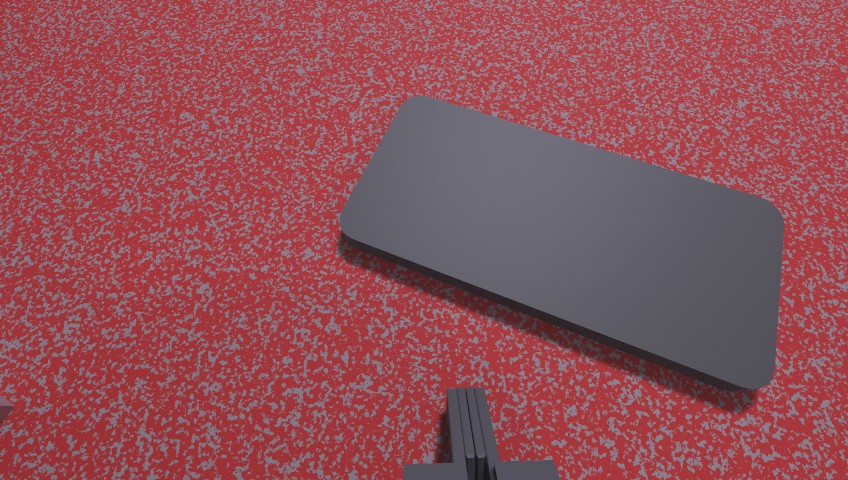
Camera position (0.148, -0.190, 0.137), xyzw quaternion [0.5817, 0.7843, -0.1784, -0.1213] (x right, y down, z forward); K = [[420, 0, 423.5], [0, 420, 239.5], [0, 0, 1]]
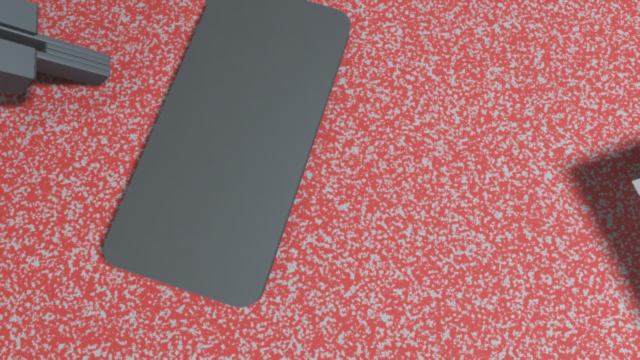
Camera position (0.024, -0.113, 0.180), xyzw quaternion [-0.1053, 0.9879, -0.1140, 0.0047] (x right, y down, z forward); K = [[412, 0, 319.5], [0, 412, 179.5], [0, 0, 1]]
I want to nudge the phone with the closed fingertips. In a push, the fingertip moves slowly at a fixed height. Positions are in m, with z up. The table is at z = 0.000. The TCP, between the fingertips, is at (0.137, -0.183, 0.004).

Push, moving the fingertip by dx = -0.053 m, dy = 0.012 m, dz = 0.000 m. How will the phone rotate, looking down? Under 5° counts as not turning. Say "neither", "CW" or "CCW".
neither
